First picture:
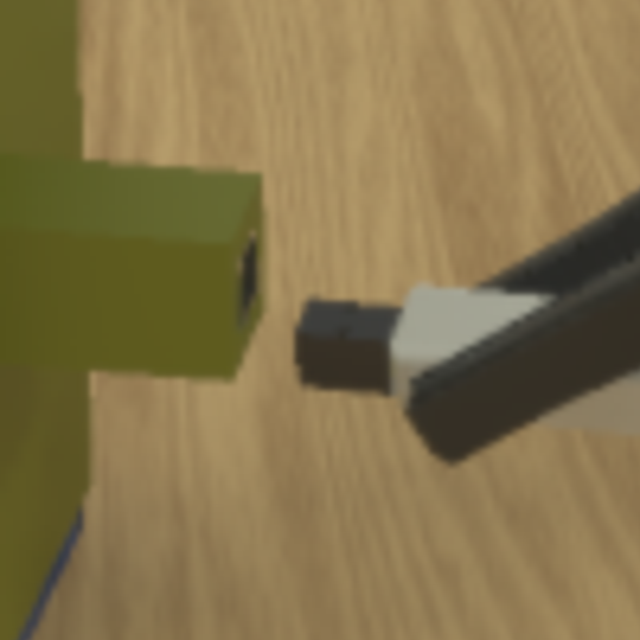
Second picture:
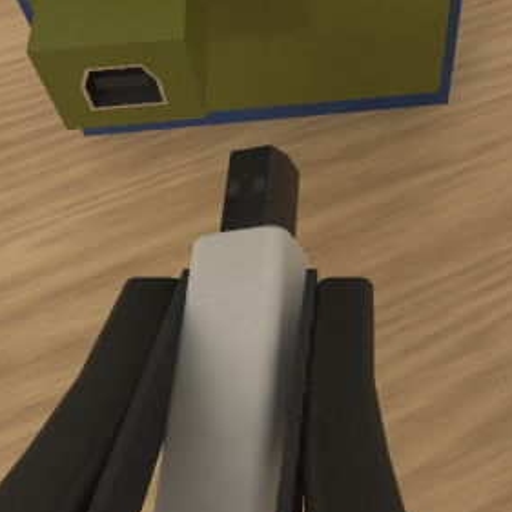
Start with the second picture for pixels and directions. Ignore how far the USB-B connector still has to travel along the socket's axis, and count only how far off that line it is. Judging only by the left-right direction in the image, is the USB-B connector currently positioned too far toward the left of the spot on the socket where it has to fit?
No
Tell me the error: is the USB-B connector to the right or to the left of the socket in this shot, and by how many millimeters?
To the right, 17.4 millimeters
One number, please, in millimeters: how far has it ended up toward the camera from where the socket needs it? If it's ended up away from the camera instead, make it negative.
-12.4 mm
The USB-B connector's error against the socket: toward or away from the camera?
Away
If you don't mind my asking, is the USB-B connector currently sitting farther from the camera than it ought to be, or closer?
farther
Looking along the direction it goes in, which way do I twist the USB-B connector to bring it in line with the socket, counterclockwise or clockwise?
Twist it 17° clockwise.
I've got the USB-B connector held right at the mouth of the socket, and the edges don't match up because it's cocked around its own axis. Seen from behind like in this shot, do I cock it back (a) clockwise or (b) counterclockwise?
a
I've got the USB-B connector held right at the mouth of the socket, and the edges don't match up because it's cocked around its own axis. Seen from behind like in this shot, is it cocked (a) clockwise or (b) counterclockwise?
b
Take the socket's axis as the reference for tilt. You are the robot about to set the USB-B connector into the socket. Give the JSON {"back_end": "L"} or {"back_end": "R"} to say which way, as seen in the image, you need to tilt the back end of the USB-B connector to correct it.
{"back_end": "R"}
